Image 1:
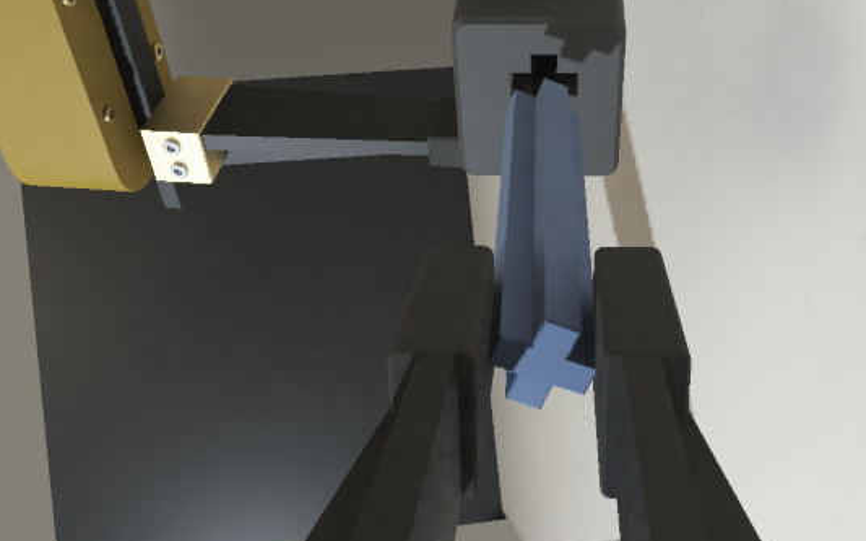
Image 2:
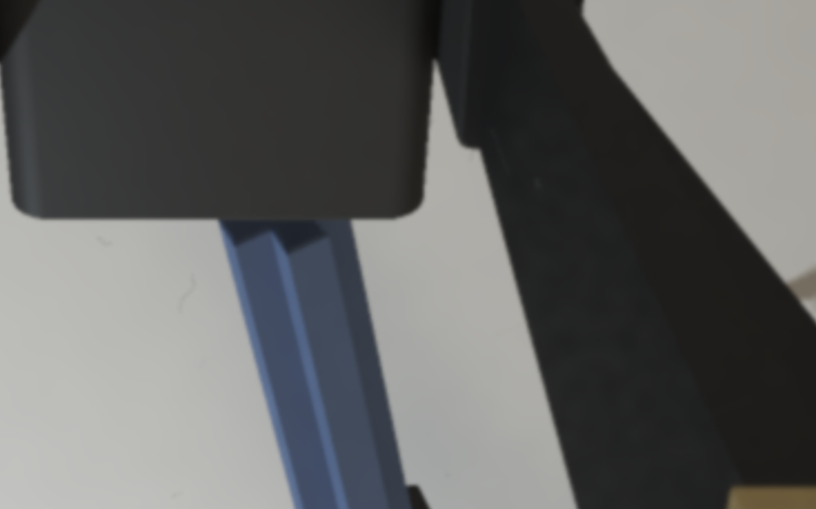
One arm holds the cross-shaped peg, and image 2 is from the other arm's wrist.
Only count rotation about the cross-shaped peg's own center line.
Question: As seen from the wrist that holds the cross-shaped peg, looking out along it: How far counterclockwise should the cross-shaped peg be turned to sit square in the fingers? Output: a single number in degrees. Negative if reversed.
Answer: +22
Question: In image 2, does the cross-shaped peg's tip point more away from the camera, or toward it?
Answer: Toward
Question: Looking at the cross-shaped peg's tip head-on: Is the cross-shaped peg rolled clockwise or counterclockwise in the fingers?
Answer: Counterclockwise
